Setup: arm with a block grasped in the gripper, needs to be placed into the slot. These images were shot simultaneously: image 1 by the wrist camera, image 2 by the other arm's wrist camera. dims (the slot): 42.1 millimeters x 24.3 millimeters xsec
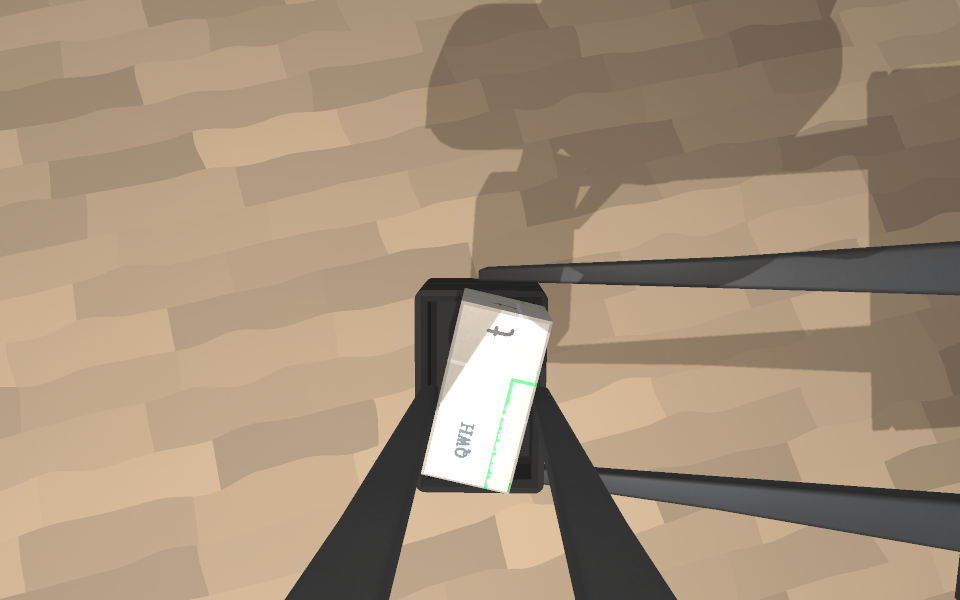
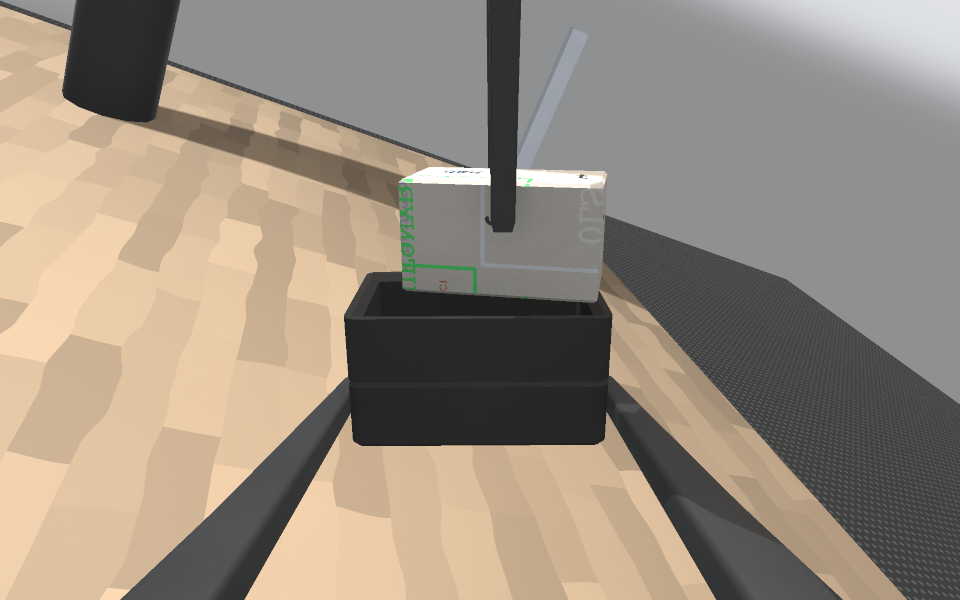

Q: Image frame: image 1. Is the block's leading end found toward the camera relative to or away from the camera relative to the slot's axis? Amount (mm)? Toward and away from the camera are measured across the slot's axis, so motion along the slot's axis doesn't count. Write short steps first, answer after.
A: Image 1: leading end at (485, 373), slot at (480, 393)
Image 2: leading end at (505, 283), slot at (478, 292)
Let g be the gap along the axis, d the offset away from image 1's camera, and s the offset to the right in image 1
s ≈ 1.2 mm
In image 1 it looks -4.6 mm out along the axis: 0.28 g + 0.96 d - 0.01 s = -4.6
In image 2 it looks 1.7 mm out along the axis: 0.95 g - 0.31 s = 1.7
Solving: g = 2.2 mm, d = -5.4 mm
Final answer: Toward, 5.4 mm
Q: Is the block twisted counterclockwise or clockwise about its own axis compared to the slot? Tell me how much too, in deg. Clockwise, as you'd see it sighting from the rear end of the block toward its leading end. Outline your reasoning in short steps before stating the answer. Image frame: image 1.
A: Across its leading end, its midline runs from (449, 364) to (522, 381)
Matched to the slot, that would run from (448, 372) to (523, 373)
So it's rolled about 13° clockwise
Final answer: Clockwise, 13°
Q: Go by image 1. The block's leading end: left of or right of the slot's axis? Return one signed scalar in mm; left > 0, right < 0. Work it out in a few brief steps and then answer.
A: Leading end at (485, 373), slot at (480, 393)
Gap along the axis ≈ 2.2 mm
Pushed straight in, it lands at (485, 371)
Its miss has a component of 5.1 px right
Scale that way ≈ 4.39 px/mm
Offset = 5.1 / 4.39 = 1.2 mm
Final answer: -1.2
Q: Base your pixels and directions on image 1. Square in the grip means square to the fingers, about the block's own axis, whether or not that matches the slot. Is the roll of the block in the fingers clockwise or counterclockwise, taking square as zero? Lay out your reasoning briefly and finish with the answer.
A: Across its leading end, its midline runs from (449, 364) to (522, 381)
Square in the fingers, that would run from (448, 372) to (523, 373)
So it's rolled about 13° clockwise
Final answer: Clockwise
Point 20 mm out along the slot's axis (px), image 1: (479, 422)
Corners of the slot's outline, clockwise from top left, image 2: (379, 275), (576, 274), (596, 312), (360, 313)
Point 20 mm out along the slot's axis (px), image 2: (477, 190)
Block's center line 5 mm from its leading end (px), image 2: (506, 258)
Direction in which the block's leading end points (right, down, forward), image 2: [0.00, 0.95, 0.32]
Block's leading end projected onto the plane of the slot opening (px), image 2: (505, 294)
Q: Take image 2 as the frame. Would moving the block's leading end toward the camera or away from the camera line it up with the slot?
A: Away
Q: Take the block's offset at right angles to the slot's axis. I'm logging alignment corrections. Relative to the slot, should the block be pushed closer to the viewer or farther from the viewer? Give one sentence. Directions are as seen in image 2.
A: It should be pushed farther from the viewer.
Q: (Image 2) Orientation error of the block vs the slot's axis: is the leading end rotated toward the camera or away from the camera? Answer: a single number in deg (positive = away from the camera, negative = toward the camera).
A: 0
